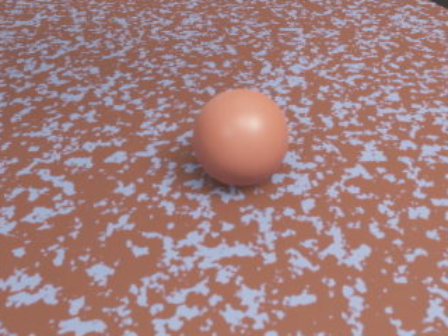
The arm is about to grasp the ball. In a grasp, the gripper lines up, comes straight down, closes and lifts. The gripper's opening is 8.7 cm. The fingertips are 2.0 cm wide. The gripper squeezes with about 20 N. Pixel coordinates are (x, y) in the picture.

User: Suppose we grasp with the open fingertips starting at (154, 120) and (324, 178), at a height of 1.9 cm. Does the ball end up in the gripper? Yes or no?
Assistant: Yes
